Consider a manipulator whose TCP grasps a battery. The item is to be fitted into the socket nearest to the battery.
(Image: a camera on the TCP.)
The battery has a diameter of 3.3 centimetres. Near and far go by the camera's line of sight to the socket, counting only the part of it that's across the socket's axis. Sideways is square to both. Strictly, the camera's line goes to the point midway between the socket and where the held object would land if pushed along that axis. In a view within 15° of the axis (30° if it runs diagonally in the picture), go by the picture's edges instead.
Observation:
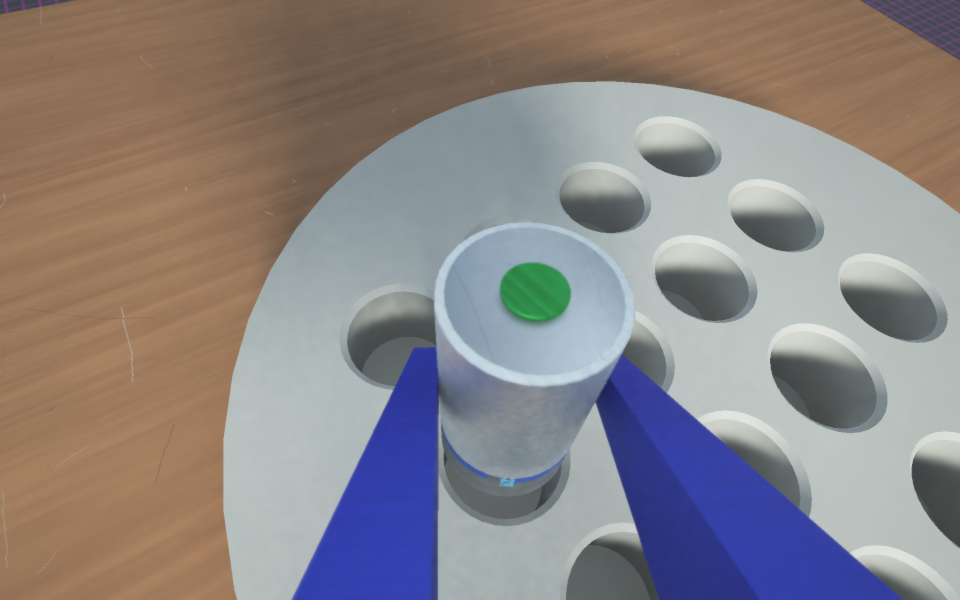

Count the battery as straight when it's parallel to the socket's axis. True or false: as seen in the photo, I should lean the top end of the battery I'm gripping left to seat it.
False
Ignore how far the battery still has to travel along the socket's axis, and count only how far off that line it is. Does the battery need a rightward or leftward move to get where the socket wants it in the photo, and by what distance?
Rightward, 2.0 mm
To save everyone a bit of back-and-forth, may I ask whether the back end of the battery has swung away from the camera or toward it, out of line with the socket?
Away
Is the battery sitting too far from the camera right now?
Yes
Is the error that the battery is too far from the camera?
Yes
